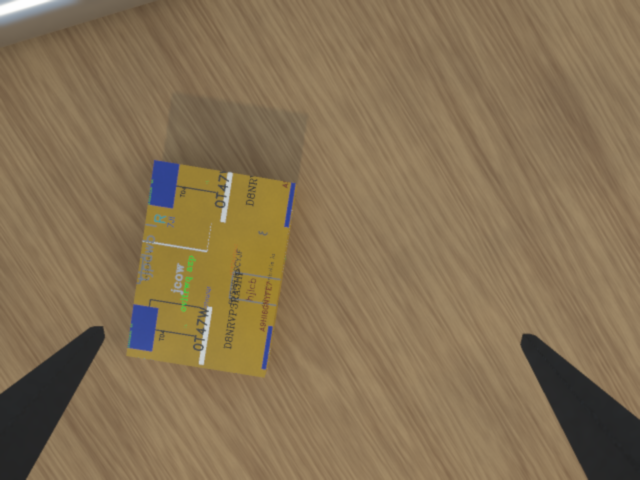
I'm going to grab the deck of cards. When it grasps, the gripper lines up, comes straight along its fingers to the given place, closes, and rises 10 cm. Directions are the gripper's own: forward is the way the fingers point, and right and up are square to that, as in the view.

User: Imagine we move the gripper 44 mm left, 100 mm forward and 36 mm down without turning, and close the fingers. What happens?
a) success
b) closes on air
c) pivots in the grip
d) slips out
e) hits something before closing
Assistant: a
